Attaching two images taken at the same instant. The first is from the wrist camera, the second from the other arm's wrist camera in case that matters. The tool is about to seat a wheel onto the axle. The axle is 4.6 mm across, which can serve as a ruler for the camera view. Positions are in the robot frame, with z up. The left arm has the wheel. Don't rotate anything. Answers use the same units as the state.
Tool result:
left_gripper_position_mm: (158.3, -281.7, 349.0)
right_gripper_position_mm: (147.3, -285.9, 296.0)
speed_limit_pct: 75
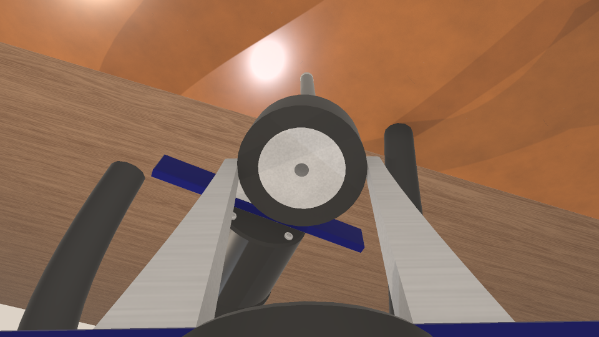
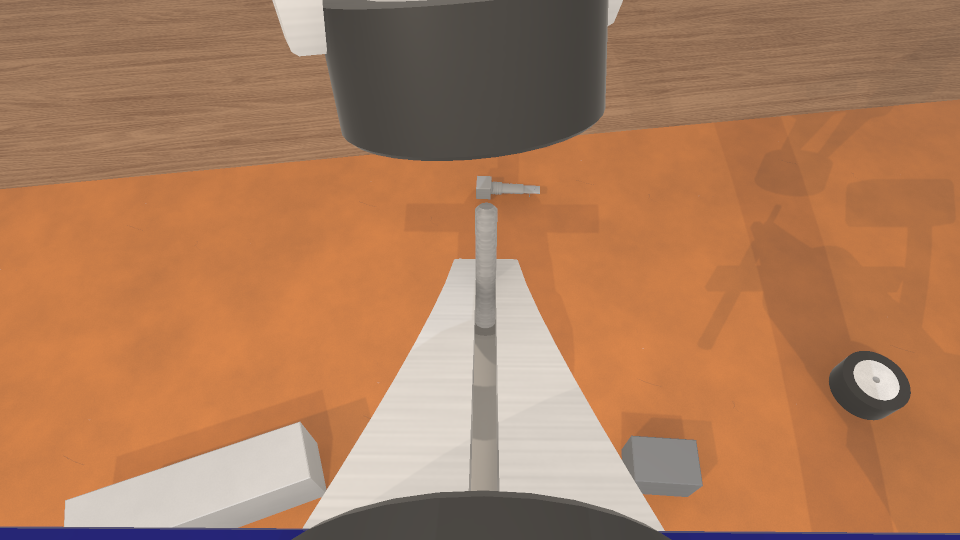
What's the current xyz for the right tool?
(147.3, -285.9, 296.0)
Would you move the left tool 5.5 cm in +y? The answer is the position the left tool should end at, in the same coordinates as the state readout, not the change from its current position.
(158.3, -226.7, 349.0)
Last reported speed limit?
75%
